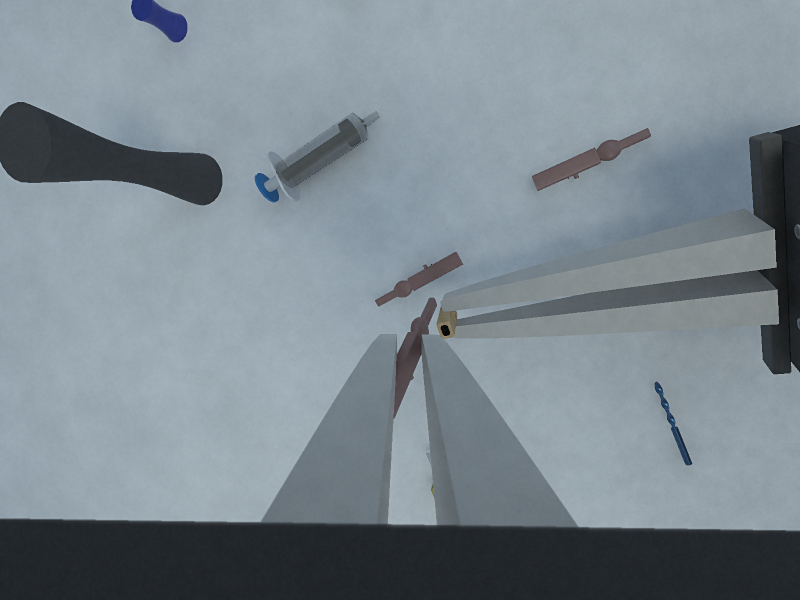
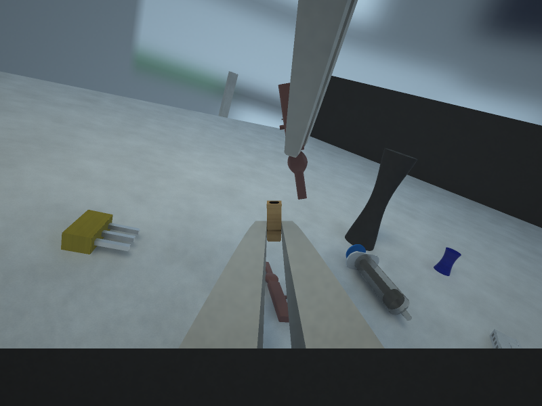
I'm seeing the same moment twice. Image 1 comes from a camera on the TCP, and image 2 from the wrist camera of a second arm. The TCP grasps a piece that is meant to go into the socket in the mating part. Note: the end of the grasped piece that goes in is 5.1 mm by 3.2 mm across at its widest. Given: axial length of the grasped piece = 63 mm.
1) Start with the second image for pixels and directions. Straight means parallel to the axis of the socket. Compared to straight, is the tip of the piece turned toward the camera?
Yes

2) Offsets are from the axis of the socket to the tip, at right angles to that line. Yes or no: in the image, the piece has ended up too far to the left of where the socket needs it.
No

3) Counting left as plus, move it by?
16 mm

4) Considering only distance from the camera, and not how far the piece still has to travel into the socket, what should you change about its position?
Move it closer to the camera

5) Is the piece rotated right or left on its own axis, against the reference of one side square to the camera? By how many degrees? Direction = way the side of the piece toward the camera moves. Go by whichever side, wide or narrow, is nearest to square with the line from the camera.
Can't tell exactly from this view: somewhere between 7 degrees left and 44 degrees right. A closer look or another angle would help.

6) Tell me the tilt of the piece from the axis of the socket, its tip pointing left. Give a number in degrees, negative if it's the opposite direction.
-9
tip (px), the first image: (433, 301)
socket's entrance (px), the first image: (445, 330)
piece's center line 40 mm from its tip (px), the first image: (405, 362)
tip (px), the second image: (302, 198)
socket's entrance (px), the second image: (274, 202)
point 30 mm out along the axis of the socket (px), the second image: (274, 149)
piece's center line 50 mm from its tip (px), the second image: (290, 108)
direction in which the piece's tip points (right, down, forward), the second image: [0.15, 0.98, 0.15]
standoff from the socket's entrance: 2 mm
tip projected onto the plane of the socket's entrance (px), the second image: (302, 202)
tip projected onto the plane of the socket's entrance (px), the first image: (433, 300)

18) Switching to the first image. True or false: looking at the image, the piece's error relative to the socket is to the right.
False
